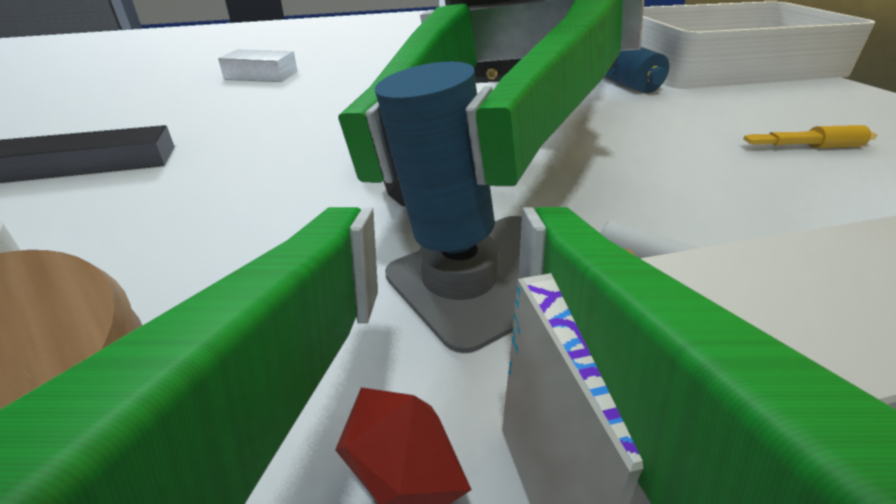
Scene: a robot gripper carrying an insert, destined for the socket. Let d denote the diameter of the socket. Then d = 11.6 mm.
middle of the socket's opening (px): (459, 249)
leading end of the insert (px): (457, 243)
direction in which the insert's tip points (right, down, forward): [0.17, 0.79, 0.59]
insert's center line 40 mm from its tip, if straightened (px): (458, 112)
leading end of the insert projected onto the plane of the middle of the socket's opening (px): (457, 251)
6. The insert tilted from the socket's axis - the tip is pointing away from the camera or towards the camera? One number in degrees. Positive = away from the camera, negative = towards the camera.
0.9
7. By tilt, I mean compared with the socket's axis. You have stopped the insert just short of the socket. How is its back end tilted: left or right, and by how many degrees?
Left, 9.6°
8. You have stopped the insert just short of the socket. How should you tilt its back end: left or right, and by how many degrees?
Right, 9.6°
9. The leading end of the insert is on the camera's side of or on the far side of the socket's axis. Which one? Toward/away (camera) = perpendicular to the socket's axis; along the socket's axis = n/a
camera's side
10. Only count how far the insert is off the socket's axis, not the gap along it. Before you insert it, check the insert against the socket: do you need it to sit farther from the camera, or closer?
Farther
